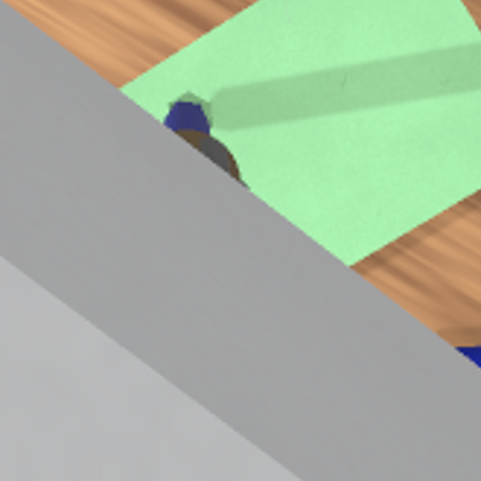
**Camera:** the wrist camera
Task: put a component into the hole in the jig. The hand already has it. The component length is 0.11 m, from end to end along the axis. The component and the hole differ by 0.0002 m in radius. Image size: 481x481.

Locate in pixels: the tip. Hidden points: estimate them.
(186, 120)
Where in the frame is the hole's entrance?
(191, 116)
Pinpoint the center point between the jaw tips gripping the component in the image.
(189, 229)
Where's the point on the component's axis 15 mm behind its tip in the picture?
(186, 134)
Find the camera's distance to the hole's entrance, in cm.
28.9 cm
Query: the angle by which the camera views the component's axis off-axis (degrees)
10
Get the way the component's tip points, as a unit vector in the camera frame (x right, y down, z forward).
[0.00, -0.17, 0.98]
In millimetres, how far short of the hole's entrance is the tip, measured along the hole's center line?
Can't tell exactly when looking along the axis: roughly 0 to 17 mm. A side view would help.
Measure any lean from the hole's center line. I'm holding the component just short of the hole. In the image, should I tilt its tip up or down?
Down
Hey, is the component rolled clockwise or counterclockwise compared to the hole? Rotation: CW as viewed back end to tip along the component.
Counterclockwise
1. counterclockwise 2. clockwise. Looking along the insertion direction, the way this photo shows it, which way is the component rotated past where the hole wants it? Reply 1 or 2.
1
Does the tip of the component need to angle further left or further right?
Further right
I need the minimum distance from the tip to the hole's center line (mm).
0.7
